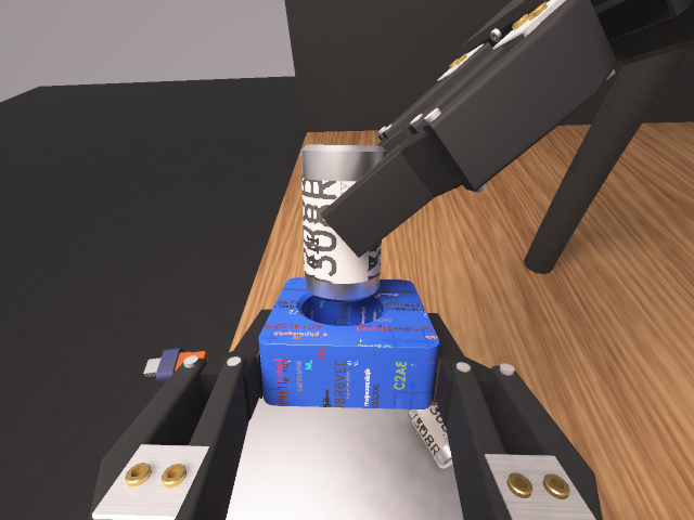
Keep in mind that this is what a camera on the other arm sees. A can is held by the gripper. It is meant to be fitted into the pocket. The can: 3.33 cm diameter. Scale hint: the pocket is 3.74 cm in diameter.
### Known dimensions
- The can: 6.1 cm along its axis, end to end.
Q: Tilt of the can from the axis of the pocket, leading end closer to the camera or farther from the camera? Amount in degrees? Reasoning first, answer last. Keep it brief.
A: If it were straight, the can would be seen about 66° from end-on
It's seen about 66° from end-on
Its tail end leans 66 - 66 = 0°
So: 0 degrees
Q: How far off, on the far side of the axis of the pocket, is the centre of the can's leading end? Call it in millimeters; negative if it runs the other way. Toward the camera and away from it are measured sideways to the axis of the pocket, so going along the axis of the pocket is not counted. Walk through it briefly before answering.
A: Leading end at [342, 287], pocket at [342, 302]
Gap along the axis ≈ 6.7 mm
Pushed straight in, it lands at [342, 301]
Its miss has a component of 1.5 px farther from the camera
Scale that way ≈ 0.98 px/mm
Offset = 1.5 / 0.98 = 1.5 mm
So: 1.5
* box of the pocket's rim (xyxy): [301, 286, 384, 323]
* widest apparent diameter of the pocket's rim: 83 px
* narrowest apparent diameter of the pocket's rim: 37 px
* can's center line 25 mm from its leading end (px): [342, 234]
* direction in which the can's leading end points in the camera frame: [-0.01, 0.95, 0.32]
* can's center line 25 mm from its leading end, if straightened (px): [342, 234]
